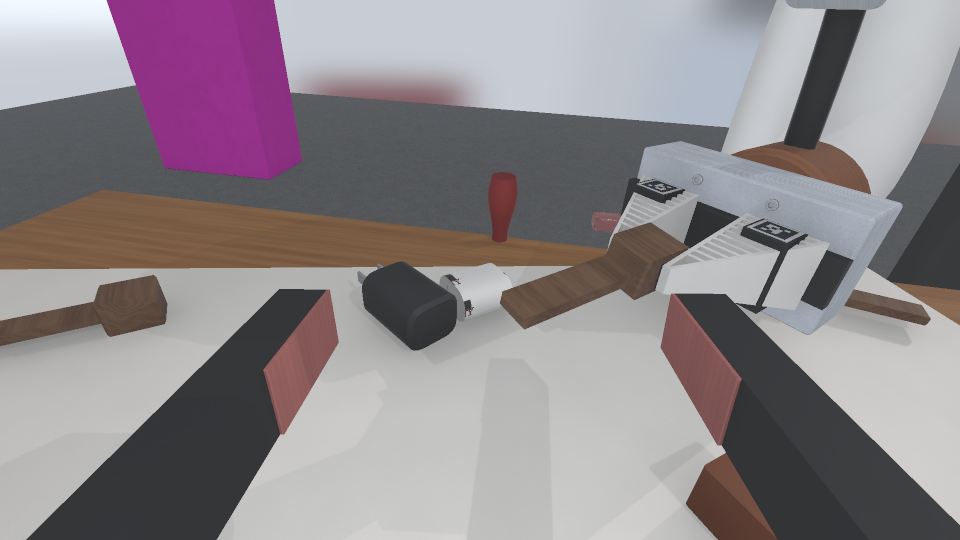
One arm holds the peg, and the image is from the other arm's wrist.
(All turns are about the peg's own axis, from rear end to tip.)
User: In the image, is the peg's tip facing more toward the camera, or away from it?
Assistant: Toward
